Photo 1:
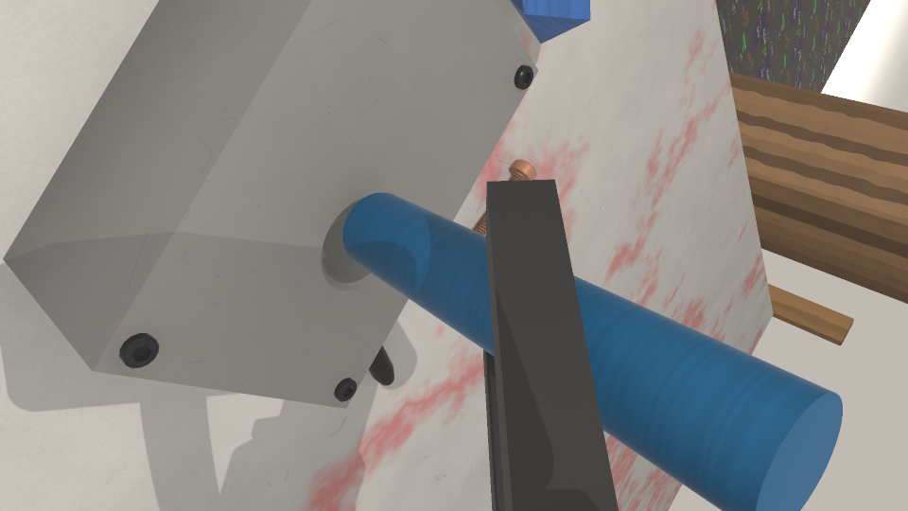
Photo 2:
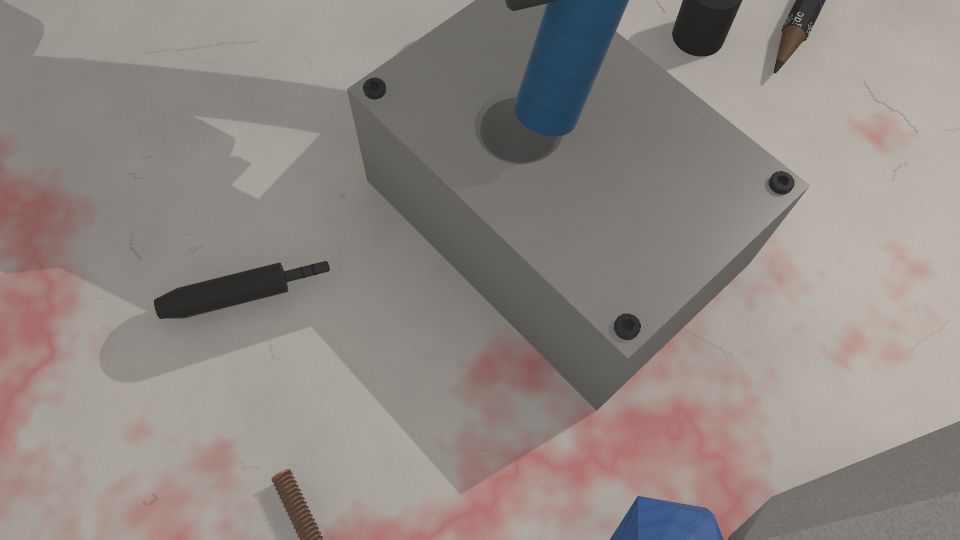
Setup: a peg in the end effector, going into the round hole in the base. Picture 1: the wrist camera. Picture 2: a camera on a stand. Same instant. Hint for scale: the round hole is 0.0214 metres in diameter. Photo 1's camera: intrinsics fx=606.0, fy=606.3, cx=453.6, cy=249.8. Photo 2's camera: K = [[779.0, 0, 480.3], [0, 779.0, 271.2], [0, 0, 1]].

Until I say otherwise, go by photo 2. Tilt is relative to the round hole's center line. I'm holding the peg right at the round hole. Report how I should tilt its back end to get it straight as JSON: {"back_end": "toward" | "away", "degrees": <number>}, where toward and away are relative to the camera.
{"back_end": "toward", "degrees": 12}
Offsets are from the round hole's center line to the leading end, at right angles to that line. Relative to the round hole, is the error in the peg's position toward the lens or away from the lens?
Away from the lens
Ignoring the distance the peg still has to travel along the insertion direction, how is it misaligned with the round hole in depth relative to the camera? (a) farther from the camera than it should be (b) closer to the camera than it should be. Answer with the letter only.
a
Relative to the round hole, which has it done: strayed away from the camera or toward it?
away
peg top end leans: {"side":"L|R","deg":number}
{"side":"R","deg":9}
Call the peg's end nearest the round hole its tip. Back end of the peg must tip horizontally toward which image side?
Left
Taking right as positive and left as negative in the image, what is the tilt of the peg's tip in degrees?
-9°
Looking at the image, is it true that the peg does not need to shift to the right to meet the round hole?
Yes
